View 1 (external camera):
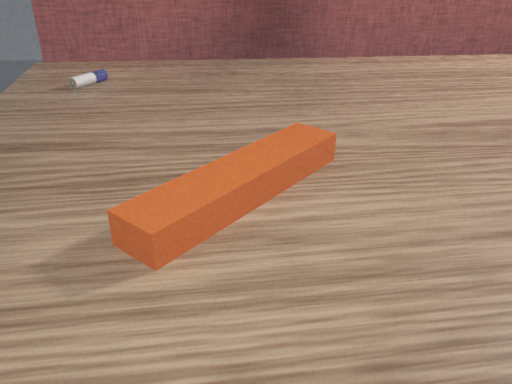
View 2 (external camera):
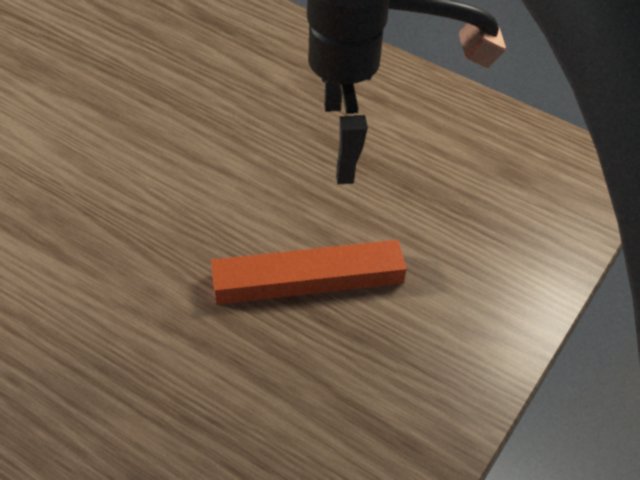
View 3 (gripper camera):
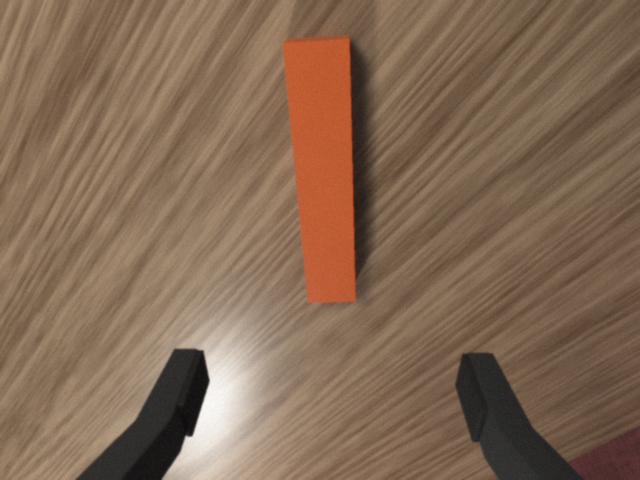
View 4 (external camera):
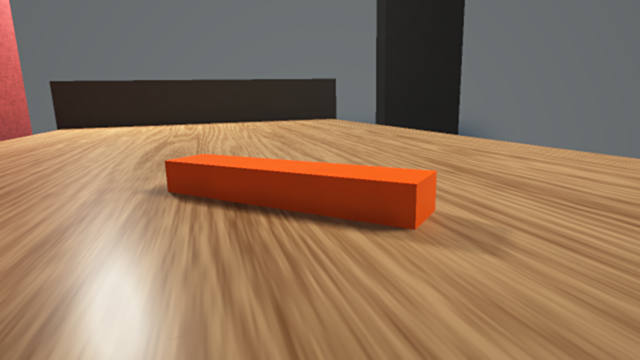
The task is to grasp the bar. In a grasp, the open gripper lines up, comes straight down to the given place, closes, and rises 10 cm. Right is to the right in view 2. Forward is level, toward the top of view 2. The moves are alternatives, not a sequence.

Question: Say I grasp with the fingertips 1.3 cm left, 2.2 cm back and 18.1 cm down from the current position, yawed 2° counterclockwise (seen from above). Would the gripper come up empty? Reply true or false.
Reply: true

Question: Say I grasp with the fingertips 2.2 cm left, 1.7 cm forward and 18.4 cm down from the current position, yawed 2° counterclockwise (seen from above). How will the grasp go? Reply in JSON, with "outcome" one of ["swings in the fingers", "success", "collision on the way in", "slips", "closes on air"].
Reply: {"outcome": "success"}

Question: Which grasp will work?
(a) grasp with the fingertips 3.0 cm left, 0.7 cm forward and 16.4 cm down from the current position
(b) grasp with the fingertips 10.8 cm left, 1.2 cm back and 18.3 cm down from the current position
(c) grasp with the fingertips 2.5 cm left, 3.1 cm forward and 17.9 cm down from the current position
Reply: (b)

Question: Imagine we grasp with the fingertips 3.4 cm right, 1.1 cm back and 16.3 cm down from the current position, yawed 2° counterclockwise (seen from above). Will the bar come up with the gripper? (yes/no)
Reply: no
